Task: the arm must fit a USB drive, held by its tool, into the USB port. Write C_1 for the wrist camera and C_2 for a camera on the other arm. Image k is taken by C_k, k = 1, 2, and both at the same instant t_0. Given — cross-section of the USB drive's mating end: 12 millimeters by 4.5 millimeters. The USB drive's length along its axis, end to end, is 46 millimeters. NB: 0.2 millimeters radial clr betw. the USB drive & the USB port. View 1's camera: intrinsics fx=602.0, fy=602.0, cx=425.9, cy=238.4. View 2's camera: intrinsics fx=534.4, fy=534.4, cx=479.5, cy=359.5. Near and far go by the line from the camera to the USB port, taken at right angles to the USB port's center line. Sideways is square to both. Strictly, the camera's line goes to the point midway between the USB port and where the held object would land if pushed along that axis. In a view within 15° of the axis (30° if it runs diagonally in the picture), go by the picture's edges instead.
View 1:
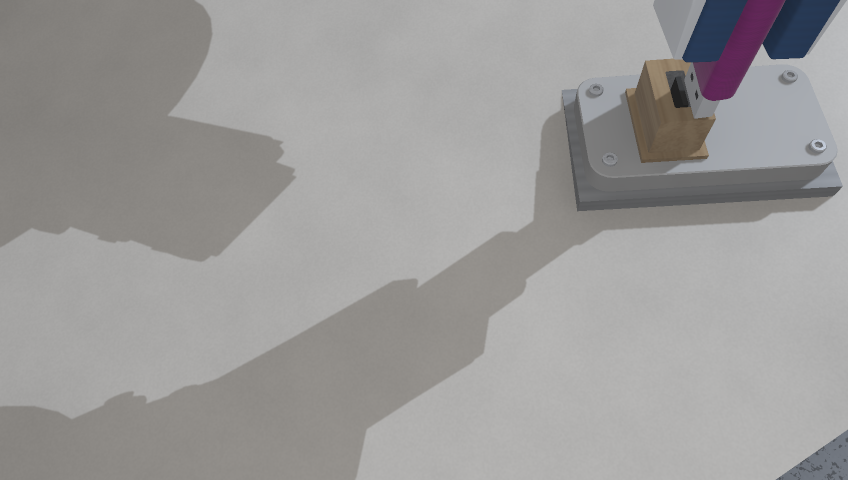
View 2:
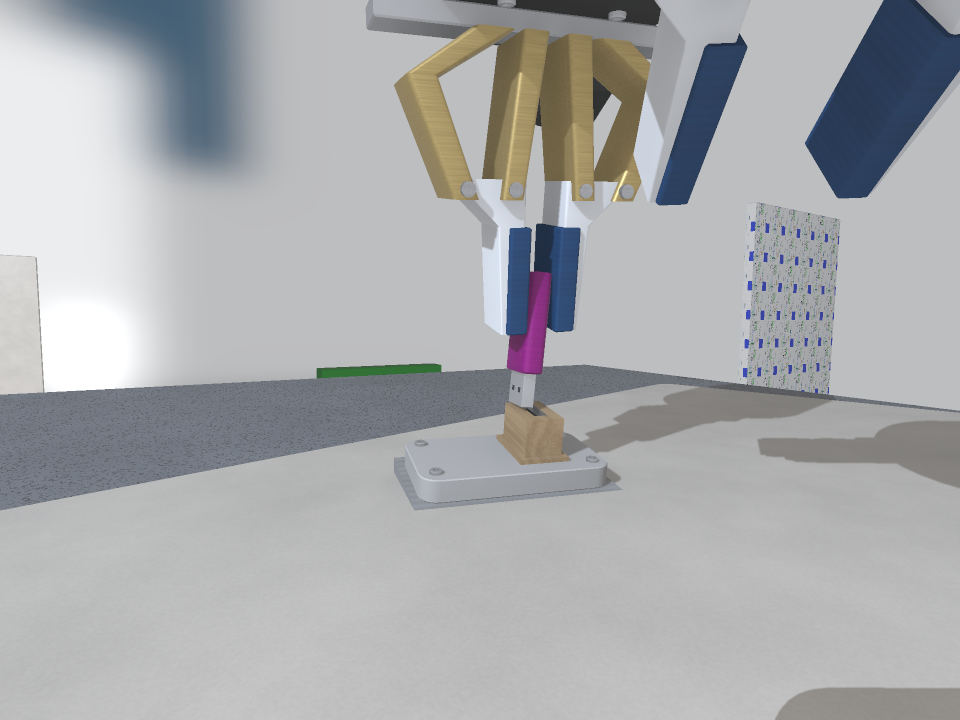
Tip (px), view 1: (697, 97)
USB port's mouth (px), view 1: (679, 88)
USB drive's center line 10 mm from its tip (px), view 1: (708, 74)
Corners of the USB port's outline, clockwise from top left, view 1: (665, 71), (683, 70), (694, 106), (674, 108)
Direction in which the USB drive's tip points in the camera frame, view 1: [0.16, 0.36, 0.92]
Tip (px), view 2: (520, 404)
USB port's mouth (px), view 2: (533, 410)
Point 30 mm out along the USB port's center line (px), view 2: (540, 325)
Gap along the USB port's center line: 0.9 mm
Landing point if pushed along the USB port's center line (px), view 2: (520, 407)
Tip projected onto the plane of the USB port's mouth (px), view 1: (696, 100)

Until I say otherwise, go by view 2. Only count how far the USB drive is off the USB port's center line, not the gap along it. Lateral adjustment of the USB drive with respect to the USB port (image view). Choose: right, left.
Right

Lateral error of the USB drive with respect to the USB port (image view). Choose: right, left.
Left

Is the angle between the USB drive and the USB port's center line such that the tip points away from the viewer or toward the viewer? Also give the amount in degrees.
Toward, 8 deg

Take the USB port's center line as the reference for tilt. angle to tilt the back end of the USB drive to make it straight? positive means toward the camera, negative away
+8°

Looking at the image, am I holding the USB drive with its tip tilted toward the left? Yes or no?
Yes

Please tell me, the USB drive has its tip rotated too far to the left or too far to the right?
Too far to the left.

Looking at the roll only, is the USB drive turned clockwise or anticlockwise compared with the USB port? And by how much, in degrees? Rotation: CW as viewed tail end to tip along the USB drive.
Anticlockwise, 1 deg

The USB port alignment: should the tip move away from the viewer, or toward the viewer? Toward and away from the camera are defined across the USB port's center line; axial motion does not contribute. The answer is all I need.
Toward

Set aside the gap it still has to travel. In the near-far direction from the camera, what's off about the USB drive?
It's too far from the camera.

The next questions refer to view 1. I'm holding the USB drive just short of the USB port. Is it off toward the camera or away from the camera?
It's off toward the camera.
